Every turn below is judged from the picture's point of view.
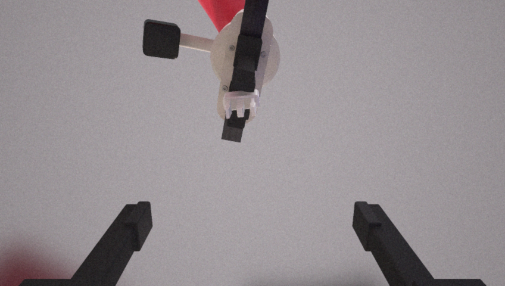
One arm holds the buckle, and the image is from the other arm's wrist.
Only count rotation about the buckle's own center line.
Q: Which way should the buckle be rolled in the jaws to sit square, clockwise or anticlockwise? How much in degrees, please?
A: 16.9° clockwise

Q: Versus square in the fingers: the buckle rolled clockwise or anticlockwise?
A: anticlockwise
